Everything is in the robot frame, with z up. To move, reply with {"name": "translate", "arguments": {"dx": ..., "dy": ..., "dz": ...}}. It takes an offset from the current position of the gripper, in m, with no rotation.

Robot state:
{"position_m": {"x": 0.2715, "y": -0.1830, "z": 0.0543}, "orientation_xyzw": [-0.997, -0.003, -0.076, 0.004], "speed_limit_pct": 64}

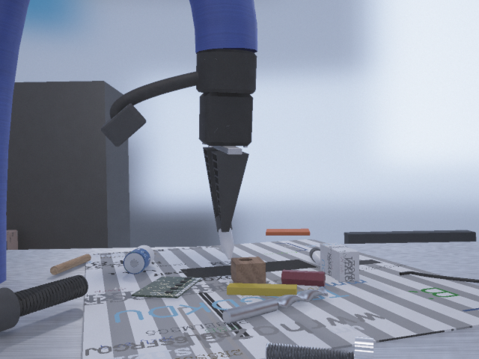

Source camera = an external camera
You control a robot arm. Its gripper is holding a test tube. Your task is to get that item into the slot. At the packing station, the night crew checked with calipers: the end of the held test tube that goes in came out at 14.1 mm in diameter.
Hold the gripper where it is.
{"name": "translate", "arguments": {"dx": 0.0000, "dy": 0.0000, "dz": 0.0000}}

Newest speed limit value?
64%
